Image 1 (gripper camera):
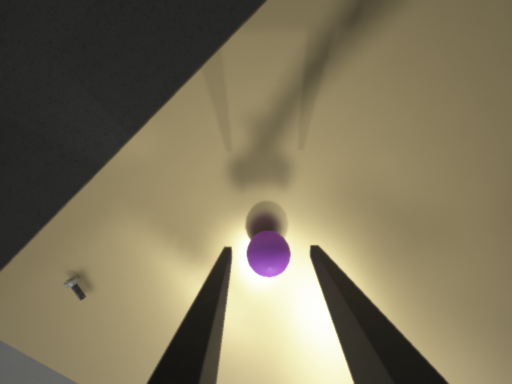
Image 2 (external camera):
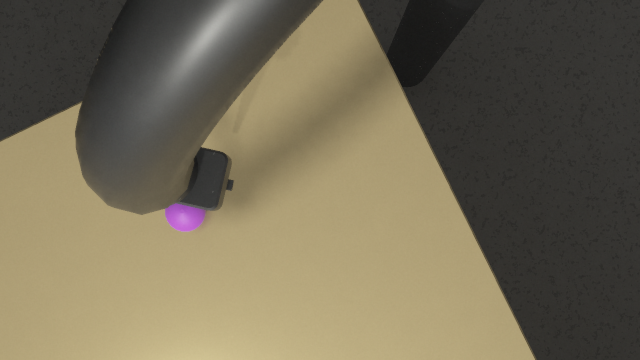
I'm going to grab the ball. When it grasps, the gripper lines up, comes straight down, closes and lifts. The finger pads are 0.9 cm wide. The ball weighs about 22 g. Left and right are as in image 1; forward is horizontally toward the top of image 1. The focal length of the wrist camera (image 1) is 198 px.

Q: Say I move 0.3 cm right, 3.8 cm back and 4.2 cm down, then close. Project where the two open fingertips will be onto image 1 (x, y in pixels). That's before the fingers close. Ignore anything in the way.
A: (241, 258) and (297, 257)

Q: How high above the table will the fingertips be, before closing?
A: 2.3 cm

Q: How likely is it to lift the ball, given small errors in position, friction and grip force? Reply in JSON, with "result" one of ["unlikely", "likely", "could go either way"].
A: {"result": "likely"}

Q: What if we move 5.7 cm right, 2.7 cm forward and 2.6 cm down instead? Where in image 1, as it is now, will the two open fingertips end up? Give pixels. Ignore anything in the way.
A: (311, 197) and (380, 196)

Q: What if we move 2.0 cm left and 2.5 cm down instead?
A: (210, 231) and (275, 230)

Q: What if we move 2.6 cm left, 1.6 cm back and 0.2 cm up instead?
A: (193, 273) and (269, 272)

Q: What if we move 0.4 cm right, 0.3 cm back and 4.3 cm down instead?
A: (242, 224) and (301, 223)
